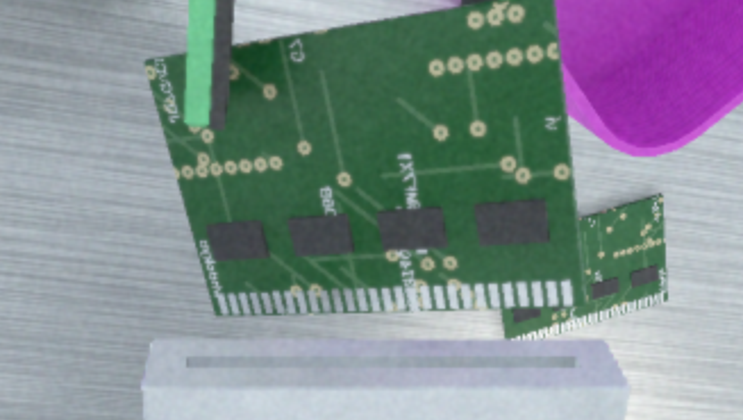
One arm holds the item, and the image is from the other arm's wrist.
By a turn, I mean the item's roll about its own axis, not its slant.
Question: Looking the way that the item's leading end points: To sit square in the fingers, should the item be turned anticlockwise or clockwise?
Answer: Anticlockwise
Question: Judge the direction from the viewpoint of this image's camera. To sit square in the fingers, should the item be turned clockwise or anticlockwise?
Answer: Anticlockwise
